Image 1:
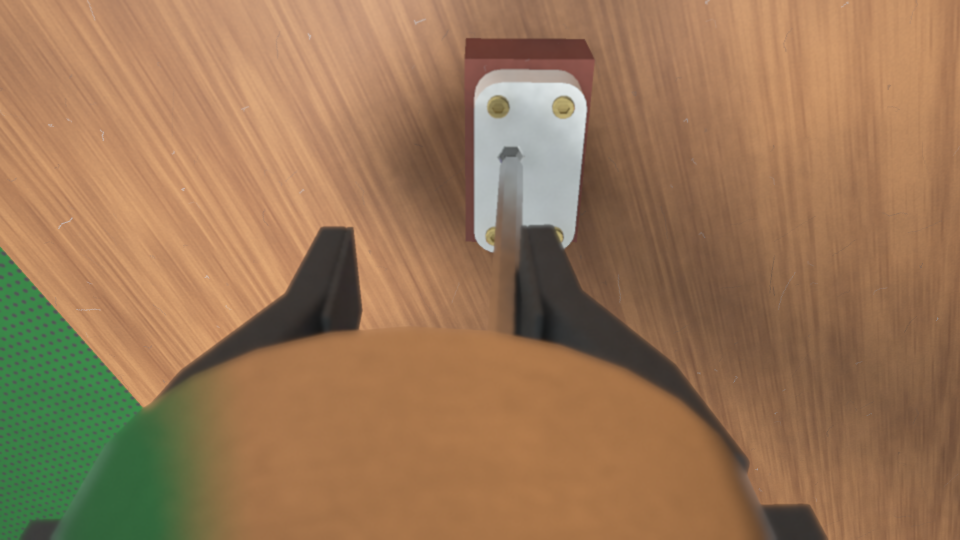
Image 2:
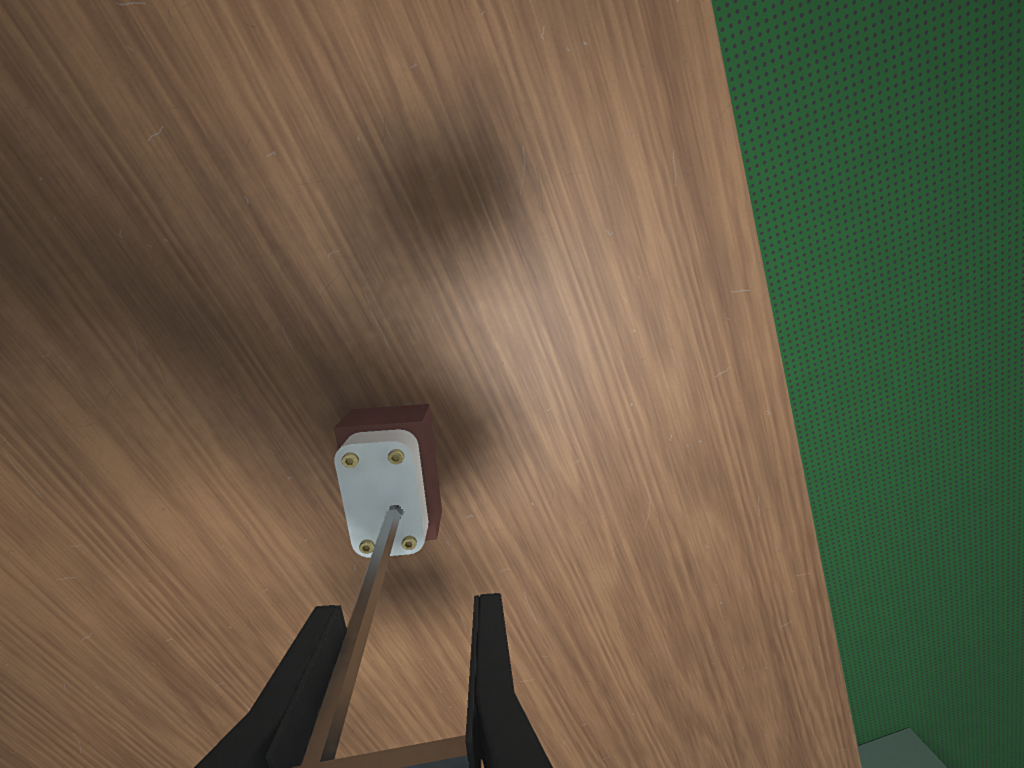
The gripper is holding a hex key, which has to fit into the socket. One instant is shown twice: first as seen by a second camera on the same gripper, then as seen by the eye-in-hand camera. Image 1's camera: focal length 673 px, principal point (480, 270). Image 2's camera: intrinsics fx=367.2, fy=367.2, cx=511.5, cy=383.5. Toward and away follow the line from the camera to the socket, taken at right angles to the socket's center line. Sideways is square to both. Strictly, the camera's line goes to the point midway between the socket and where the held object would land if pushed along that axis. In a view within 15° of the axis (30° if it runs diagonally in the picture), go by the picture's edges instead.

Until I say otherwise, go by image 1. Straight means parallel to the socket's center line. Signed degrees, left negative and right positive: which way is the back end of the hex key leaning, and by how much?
-3°

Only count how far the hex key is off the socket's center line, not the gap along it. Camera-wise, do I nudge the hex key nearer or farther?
nearer

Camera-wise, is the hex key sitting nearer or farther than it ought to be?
farther
